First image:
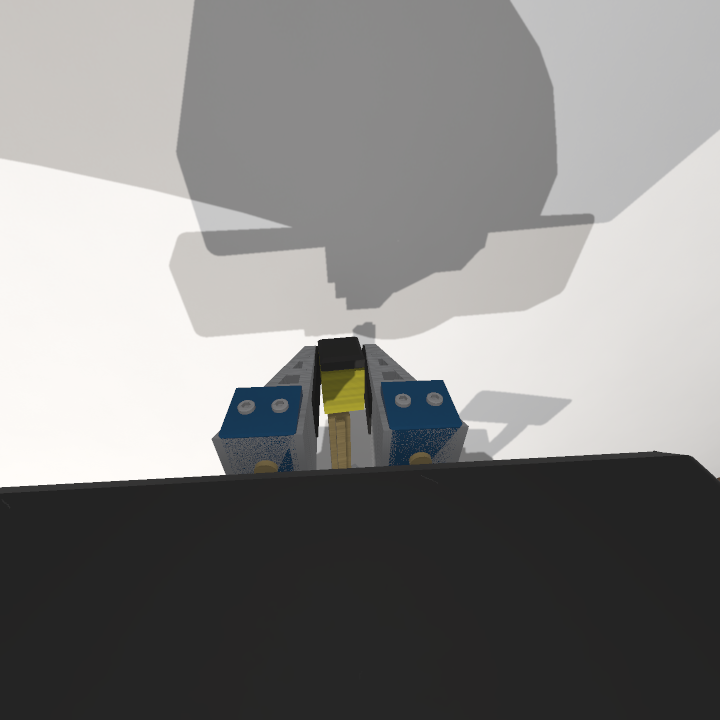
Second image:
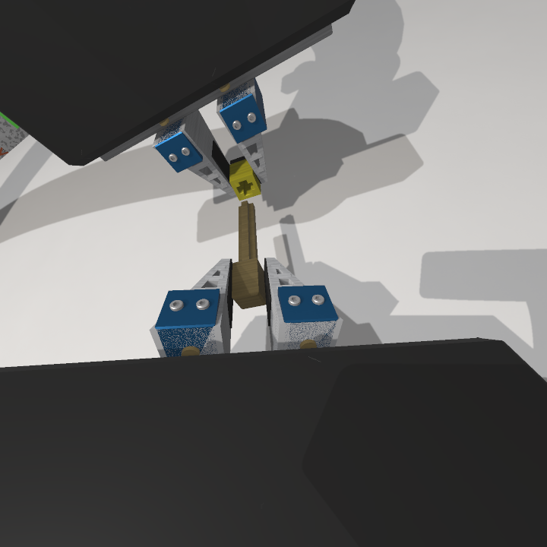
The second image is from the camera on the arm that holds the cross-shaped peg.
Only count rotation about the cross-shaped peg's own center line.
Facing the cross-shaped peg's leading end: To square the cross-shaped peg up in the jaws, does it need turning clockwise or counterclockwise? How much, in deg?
18 deg counterclockwise
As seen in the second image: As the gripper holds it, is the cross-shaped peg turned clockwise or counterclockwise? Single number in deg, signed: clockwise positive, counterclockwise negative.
-18
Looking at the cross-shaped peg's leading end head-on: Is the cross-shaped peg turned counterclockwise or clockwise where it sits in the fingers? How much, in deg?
18 deg clockwise
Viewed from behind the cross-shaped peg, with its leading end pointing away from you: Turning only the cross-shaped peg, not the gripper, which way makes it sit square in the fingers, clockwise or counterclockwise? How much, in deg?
18 deg clockwise
